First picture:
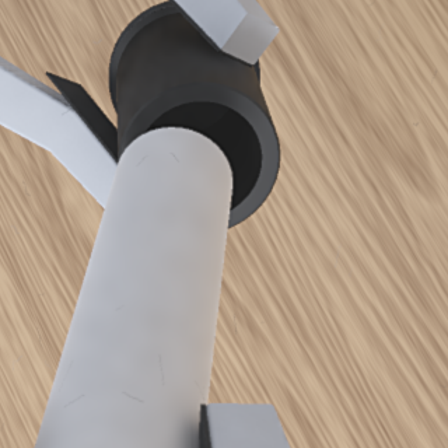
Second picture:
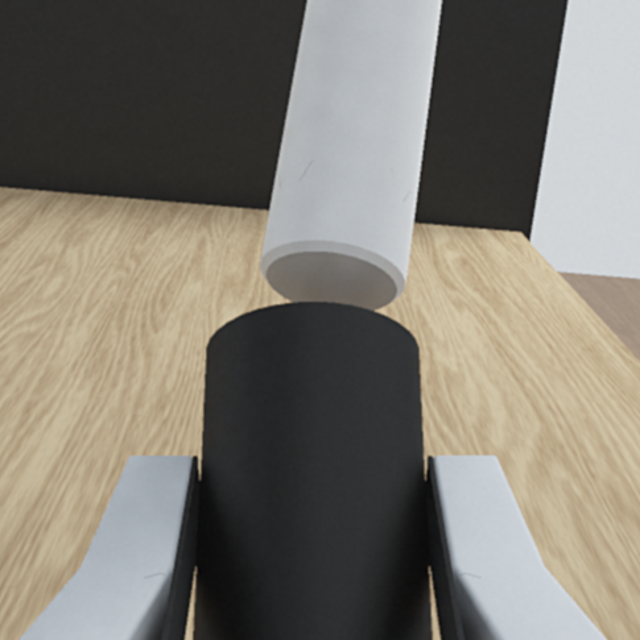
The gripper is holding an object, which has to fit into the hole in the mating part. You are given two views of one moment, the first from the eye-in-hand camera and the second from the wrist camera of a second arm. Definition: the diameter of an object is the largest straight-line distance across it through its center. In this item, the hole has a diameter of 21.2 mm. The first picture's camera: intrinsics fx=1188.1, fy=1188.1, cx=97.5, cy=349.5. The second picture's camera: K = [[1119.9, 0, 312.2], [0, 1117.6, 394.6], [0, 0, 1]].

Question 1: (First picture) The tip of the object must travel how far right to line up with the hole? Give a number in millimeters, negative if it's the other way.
4.5
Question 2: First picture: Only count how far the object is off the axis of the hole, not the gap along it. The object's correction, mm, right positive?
4.5 mm
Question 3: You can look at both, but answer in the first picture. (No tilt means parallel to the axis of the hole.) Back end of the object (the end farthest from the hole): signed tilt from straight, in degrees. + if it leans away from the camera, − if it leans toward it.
3.0°
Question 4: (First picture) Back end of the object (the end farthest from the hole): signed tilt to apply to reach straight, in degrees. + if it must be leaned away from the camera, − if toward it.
-3.0°
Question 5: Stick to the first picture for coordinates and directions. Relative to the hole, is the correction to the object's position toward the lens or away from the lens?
Away from the lens
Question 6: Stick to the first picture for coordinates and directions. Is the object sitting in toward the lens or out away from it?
in
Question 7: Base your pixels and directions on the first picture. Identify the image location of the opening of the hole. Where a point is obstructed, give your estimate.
(199, 162)
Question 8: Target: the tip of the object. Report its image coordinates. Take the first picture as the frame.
(174, 179)
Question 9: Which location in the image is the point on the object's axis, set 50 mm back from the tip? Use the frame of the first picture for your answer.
(138, 354)
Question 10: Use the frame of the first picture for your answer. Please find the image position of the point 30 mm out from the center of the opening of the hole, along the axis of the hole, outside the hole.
(213, 237)
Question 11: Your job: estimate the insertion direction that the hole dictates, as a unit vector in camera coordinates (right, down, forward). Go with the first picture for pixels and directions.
[0.01, -0.51, 0.86]
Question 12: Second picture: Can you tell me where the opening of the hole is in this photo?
(312, 353)
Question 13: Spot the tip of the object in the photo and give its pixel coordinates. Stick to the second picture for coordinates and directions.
(331, 284)
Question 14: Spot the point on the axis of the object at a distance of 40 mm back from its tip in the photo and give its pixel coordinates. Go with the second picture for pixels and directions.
(369, 34)
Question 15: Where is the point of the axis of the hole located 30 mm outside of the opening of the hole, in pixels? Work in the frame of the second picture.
(312, 164)
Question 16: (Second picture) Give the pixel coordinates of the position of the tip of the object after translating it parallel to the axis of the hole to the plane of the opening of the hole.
(331, 338)
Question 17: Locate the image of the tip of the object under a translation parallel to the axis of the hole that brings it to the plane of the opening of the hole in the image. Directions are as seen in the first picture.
(171, 160)
